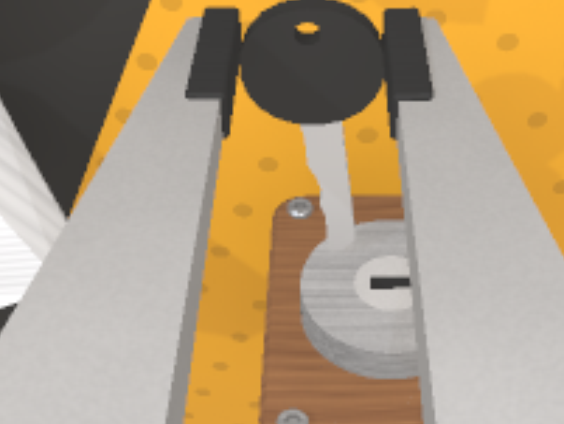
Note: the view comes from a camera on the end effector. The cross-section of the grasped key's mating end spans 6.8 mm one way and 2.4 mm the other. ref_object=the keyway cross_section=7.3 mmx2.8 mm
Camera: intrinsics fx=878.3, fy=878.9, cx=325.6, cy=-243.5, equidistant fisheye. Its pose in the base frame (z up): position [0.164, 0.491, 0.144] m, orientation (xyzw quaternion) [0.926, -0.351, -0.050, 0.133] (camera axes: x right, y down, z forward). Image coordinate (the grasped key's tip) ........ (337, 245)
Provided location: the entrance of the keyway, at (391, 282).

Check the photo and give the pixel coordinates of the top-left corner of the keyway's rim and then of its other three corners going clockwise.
(370, 277), (412, 276), (413, 288), (370, 289)
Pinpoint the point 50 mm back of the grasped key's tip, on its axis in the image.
(305, 14)
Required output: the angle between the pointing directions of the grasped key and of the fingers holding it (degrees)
91°
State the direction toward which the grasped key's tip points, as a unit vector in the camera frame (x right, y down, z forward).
[0.10, 0.96, 0.27]
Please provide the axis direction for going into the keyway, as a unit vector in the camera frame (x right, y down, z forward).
[0.00, 0.96, 0.28]
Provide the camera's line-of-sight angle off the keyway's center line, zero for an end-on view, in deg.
39°
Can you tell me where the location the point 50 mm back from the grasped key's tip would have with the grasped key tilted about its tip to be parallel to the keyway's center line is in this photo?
(339, 15)
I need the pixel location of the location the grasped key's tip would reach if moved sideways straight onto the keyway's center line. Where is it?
(392, 274)
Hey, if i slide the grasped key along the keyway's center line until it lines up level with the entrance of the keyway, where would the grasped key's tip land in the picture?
(337, 253)
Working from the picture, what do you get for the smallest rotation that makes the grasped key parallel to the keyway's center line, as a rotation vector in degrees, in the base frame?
[1, 0, -6]
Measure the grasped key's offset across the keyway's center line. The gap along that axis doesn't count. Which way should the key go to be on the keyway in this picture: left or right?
right
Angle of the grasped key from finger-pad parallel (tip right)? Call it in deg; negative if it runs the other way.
6
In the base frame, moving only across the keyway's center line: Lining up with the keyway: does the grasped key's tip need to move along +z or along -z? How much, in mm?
+z, 7.1 mm
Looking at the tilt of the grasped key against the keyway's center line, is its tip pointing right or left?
right
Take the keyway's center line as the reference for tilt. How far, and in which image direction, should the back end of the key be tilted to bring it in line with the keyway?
6° to the right
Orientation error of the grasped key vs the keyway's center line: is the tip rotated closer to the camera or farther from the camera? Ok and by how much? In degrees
0°
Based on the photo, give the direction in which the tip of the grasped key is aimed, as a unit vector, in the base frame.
[-0.59, -0.81, 0.01]
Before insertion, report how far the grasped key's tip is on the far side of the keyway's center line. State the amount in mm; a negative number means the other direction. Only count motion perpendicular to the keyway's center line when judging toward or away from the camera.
6.5
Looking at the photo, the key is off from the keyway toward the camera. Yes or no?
No
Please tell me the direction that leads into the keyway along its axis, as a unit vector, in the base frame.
[-0.66, -0.75, 0.00]
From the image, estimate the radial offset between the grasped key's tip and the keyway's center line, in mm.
11.6 mm
